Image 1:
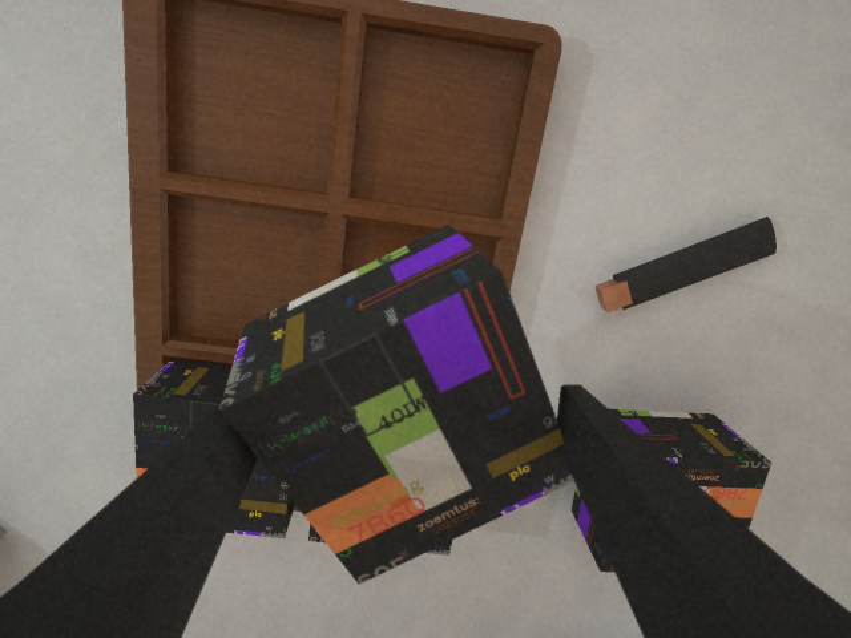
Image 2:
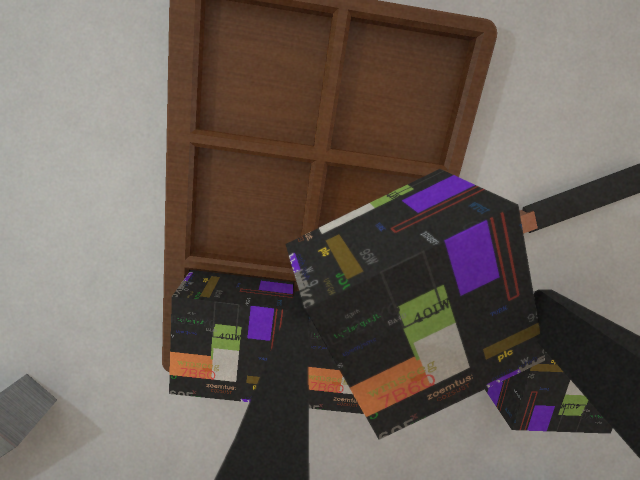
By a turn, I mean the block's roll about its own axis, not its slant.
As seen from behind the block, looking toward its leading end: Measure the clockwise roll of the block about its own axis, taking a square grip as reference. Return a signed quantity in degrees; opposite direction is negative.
-24
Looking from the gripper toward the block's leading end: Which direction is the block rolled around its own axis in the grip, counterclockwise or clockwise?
Counterclockwise
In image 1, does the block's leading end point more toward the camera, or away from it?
Away
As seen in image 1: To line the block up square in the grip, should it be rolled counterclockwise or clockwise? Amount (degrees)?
Clockwise, 24°
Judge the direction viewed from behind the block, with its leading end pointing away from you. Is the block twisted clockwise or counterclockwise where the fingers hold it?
Counterclockwise
